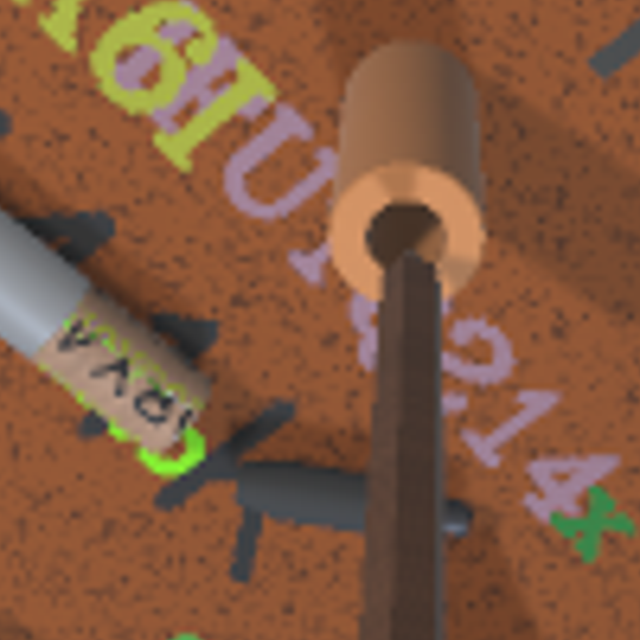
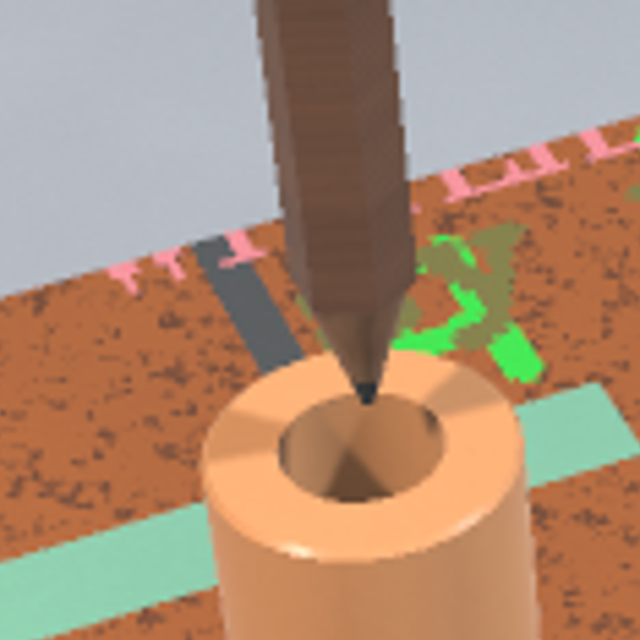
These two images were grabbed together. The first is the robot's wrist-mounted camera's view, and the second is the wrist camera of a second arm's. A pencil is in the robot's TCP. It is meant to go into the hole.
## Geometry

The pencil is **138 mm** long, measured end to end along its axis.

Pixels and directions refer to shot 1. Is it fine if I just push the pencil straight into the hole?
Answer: Yes. It's lined up and straight, so guide it straight in.
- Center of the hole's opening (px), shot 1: [406, 238]
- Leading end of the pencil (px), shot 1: [412, 251]
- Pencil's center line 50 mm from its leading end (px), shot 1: [406, 467]
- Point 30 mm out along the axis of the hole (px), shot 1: [402, 353]
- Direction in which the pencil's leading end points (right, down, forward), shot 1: [0.02, -0.45, 0.89]
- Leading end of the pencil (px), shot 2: [368, 402]
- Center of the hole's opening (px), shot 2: [361, 446]
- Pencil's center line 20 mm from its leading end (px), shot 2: [335, 117]
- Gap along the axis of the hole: 3 mm
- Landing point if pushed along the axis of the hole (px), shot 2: [372, 439]
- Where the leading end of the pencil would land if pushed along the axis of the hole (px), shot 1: [412, 241]
